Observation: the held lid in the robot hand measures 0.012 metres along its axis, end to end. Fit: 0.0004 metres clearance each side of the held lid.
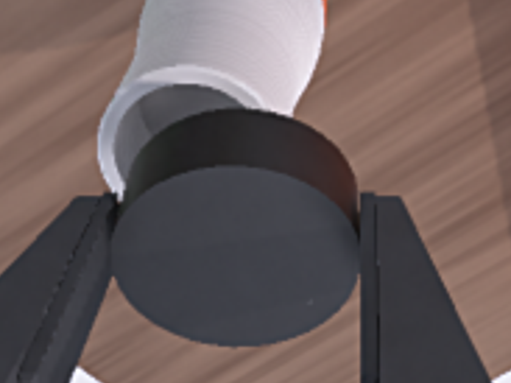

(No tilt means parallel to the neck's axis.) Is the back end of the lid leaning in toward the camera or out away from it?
away

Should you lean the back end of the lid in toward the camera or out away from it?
toward

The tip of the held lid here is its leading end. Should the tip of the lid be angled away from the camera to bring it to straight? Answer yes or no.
yes

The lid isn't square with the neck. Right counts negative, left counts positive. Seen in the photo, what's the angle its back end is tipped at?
-5°

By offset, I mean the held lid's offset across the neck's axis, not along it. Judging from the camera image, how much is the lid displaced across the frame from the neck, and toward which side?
9 mm toward the right
